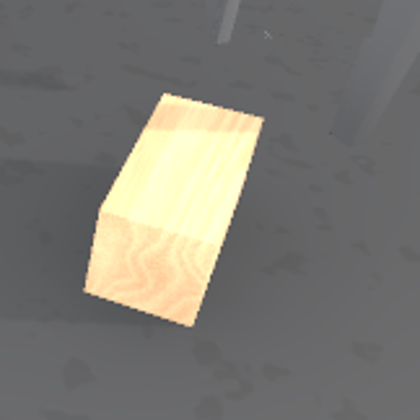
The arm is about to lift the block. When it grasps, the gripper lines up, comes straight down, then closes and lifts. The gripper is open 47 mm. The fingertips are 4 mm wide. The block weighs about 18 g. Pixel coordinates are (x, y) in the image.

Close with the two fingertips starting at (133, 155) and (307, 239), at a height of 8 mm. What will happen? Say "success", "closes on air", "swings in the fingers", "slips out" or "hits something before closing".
success
